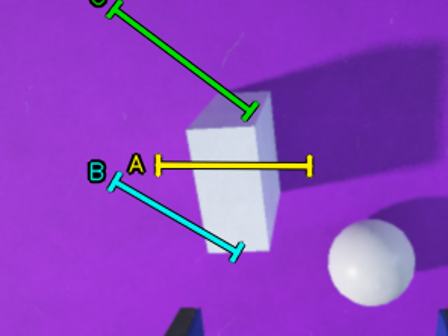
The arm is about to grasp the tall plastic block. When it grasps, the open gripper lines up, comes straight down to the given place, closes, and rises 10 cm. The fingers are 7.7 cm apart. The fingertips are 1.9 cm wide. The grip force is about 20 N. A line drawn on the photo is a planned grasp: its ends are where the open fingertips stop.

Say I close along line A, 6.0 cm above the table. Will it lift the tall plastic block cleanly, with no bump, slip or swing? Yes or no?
Yes
